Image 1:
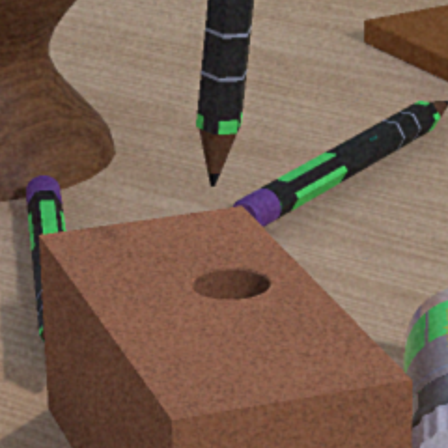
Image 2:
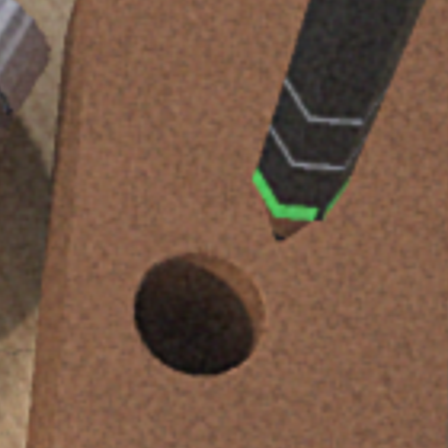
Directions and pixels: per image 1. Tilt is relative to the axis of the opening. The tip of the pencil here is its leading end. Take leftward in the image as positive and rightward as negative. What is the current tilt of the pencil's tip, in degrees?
6.3°
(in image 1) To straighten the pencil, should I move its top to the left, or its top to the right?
Top to the left
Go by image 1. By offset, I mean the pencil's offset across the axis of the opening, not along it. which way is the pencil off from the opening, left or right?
left
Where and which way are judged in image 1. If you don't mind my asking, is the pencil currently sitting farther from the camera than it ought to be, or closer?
closer
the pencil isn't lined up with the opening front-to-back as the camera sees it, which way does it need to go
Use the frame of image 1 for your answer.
back, away from the camera
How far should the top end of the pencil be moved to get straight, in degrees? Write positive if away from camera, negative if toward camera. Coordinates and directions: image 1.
+4.9°
